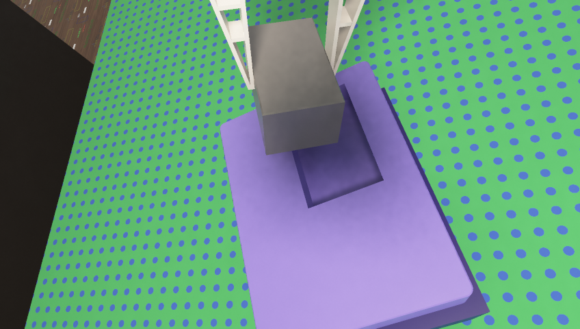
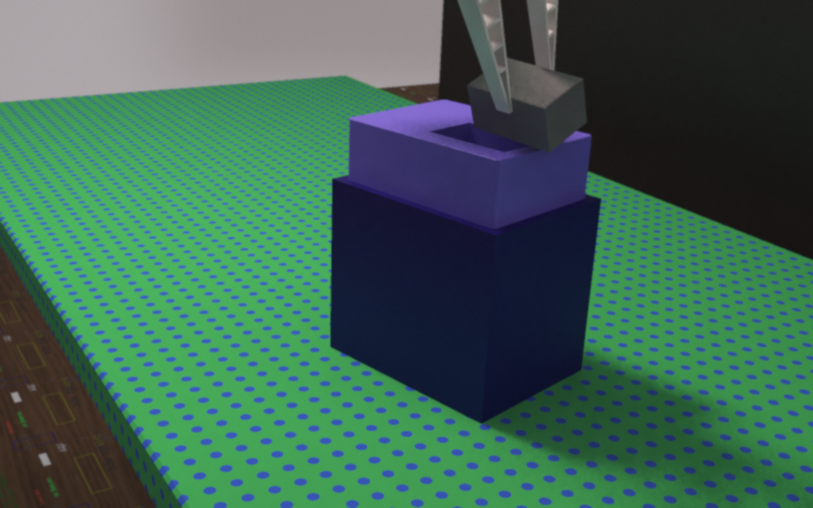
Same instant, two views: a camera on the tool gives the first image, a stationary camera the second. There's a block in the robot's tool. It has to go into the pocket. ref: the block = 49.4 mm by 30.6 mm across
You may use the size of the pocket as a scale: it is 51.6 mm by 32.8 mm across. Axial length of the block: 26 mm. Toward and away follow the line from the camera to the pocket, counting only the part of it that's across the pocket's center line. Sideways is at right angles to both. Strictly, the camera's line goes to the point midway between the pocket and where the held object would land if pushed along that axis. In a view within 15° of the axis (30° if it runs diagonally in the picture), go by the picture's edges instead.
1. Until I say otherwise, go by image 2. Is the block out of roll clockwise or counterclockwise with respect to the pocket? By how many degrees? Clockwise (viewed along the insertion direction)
1 degree clockwise
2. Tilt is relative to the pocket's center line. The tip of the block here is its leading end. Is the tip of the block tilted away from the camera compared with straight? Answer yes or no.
yes
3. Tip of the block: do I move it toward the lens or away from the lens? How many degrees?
Toward the lens, 19°
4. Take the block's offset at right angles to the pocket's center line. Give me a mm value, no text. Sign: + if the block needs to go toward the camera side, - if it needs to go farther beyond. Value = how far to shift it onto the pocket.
-5
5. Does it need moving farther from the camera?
Yes.
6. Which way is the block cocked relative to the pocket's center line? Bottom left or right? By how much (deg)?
11 degrees right
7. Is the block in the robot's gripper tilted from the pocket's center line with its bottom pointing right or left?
right
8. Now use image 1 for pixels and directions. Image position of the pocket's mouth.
(327, 142)
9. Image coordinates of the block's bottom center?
(289, 105)
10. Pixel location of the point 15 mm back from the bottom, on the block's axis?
(289, 81)
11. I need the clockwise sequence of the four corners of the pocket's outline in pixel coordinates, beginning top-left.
(280, 111), (344, 83), (383, 180), (308, 208)
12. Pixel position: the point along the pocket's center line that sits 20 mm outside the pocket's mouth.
(314, 120)
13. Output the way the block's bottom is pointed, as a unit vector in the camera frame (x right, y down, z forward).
[0.00, 0.54, 0.84]
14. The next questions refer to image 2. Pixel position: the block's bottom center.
(529, 125)
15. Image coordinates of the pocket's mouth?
(486, 136)
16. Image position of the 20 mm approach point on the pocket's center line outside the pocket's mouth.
(488, 98)
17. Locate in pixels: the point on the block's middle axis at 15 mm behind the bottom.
(526, 100)
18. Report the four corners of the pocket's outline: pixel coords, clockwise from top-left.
(428, 131), (469, 122), (544, 141), (504, 152)
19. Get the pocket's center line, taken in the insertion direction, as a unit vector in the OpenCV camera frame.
[-0.04, 0.93, 0.36]
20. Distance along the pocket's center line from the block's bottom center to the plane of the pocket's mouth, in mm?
9 mm
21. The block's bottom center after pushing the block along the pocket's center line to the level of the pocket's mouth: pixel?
(528, 141)
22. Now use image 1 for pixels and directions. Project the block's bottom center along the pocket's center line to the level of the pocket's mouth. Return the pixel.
(296, 114)
